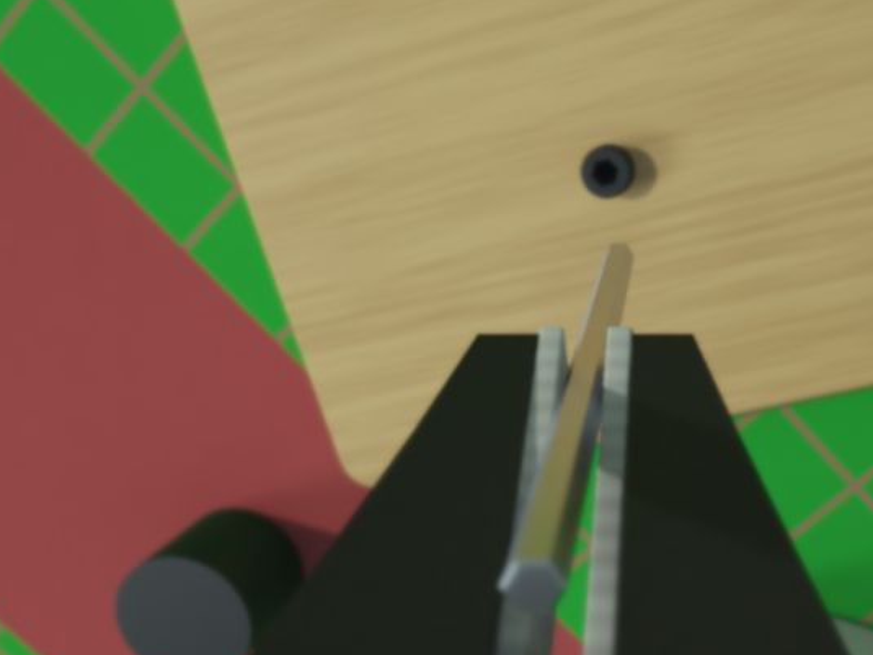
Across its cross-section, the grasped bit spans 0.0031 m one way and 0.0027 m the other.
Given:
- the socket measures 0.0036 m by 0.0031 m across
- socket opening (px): (605, 172)
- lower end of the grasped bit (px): (619, 256)
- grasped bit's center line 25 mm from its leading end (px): (601, 325)
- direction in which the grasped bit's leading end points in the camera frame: [0.00, -0.39, 0.92]
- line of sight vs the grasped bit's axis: 13°
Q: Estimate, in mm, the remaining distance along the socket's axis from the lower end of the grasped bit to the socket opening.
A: Can't tell exactly when looking along the axis: about 28 to 43 mm. A side view would settle it.
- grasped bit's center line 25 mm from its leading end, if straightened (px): (573, 306)
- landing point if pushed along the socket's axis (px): (654, 217)
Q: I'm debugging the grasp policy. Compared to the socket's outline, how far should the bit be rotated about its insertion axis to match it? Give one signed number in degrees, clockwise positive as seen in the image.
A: -14°
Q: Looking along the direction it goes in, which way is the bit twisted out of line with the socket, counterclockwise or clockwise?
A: It's twisted 14° clockwise out of line.
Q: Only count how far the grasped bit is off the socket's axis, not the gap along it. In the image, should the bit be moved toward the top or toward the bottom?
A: Top
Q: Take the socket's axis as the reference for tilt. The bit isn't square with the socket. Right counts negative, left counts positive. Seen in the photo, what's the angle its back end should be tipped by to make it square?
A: 5°
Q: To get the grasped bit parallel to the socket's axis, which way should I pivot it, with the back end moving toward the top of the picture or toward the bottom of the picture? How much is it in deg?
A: 4° up
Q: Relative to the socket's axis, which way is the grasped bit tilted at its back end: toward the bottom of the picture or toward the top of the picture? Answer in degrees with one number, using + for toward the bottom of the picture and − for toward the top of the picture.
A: 4
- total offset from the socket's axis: 8.3 mm
